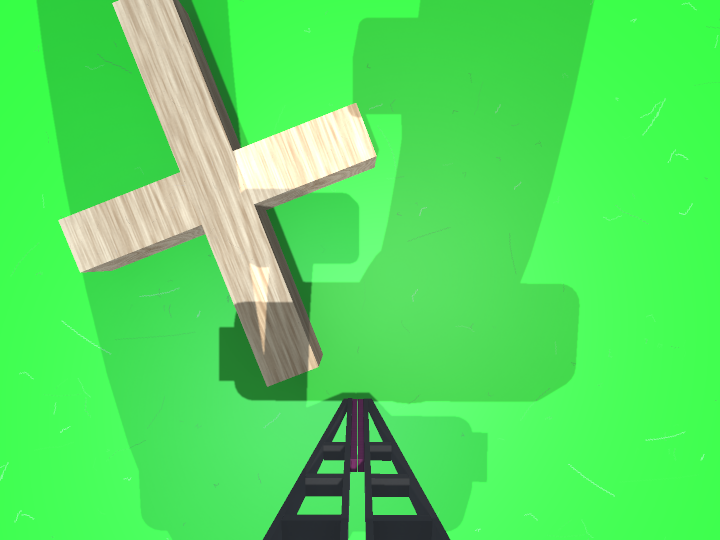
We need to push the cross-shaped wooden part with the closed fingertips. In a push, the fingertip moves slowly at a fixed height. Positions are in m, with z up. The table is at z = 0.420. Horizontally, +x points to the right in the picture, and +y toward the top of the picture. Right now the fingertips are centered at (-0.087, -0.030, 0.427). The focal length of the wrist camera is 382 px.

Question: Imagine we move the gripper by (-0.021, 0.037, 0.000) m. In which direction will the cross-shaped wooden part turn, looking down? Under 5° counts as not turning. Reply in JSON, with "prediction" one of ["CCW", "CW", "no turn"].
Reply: {"prediction": "no turn"}

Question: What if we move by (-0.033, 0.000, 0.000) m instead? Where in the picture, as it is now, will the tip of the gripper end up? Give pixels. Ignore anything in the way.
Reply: (279, 403)

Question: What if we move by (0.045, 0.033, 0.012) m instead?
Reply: (473, 331)
